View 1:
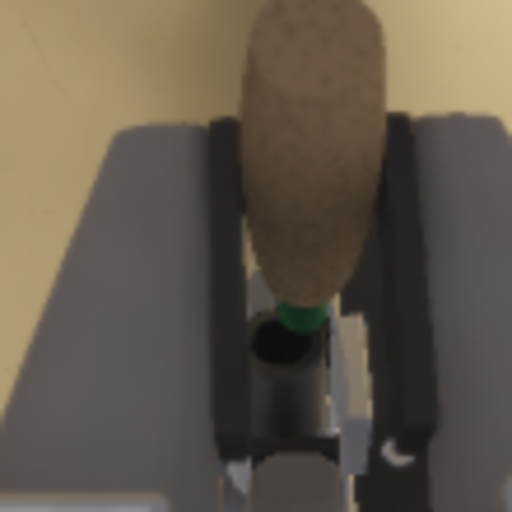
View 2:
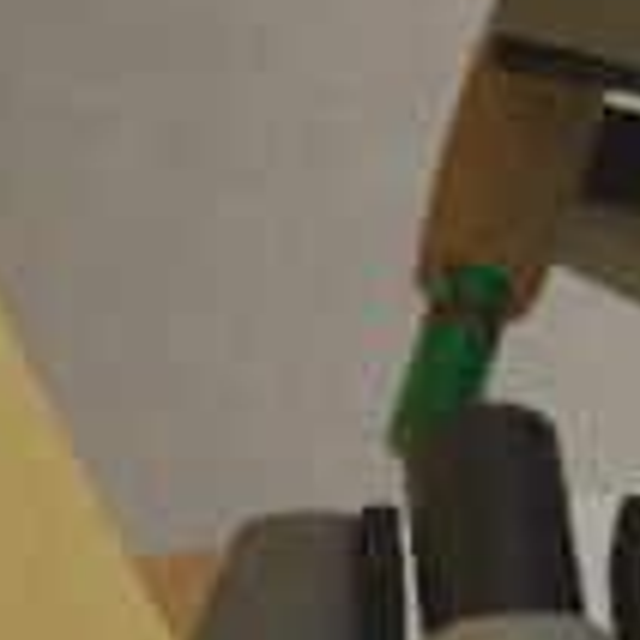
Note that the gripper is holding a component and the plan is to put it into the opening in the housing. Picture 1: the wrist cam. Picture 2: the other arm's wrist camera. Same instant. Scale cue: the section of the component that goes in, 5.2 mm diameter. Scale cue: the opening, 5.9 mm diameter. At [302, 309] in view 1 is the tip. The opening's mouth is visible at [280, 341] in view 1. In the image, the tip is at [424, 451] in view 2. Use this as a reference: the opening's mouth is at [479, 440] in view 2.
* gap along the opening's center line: 0.0010 m
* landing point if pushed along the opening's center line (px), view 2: [426, 465]
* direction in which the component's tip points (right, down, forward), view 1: [0.00, 0.46, 0.89]

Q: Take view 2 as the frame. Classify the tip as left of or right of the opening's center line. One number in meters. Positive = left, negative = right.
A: 0.0034
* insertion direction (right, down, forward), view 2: [0.11, 0.89, -0.44]
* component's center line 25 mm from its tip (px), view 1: [308, 211]
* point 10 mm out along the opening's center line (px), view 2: [460, 306]

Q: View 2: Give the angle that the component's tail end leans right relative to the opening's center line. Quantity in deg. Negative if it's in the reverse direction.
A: 20

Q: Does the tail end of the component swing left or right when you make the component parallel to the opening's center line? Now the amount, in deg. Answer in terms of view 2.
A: 20° left
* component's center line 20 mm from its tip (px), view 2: [499, 208]

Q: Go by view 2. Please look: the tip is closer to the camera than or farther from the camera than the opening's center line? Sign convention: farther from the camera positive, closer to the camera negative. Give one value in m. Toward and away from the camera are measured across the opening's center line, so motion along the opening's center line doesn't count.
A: 0.0022

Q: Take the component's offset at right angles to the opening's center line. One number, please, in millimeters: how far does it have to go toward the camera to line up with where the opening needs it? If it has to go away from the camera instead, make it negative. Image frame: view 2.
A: +2.2 mm
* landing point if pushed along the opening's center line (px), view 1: [302, 315]

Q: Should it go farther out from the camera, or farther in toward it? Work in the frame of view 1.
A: Farther in toward the camera, 3.4 mm.
